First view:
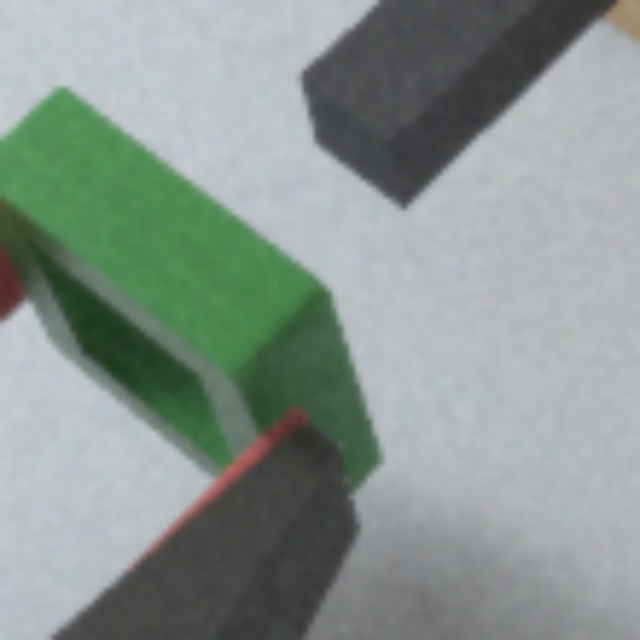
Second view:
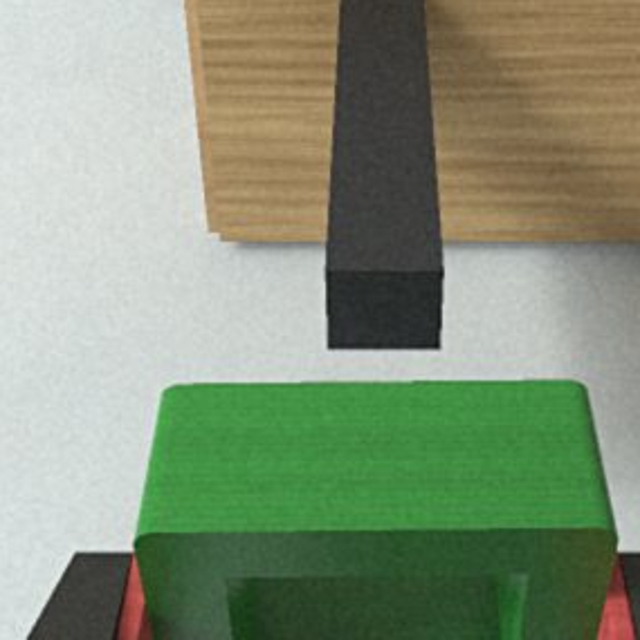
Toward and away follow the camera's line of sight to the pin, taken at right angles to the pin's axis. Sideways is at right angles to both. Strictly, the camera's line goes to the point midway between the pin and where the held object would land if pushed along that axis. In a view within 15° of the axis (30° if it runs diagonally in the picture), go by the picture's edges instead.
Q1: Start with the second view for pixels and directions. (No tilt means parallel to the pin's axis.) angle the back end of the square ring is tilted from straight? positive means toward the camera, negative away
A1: -2°

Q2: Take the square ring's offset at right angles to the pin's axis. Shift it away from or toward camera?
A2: Toward

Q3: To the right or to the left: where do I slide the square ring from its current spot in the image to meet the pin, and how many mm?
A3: To the right, 1.0 mm

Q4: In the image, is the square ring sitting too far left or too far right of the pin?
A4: Left

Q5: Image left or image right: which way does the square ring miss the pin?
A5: Image left
